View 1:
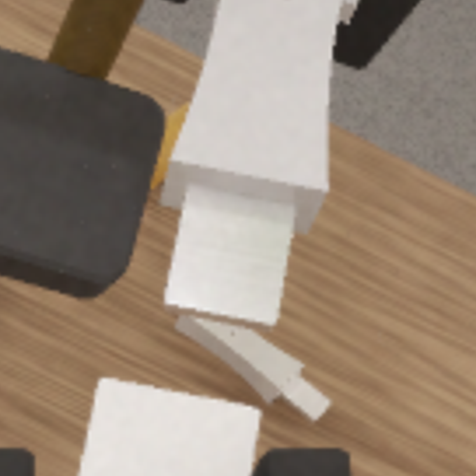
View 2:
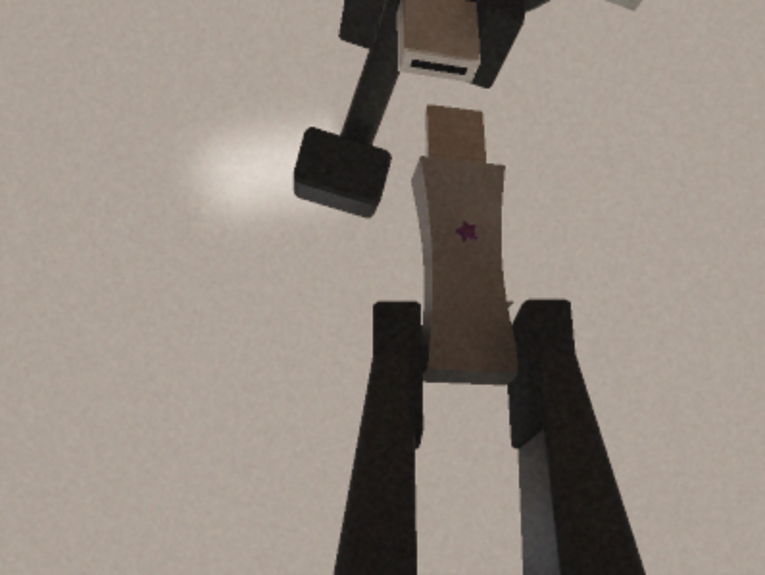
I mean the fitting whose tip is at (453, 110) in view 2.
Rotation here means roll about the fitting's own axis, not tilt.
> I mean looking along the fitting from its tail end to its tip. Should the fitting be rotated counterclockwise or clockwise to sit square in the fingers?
counterclockwise

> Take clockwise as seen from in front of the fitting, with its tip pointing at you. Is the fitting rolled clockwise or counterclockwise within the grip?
counterclockwise

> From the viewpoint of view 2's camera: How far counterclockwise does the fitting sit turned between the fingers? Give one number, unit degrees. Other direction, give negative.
-12

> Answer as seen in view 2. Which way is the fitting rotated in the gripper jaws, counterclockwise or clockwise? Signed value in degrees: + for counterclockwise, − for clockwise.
-12

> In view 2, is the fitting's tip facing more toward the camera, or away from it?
away
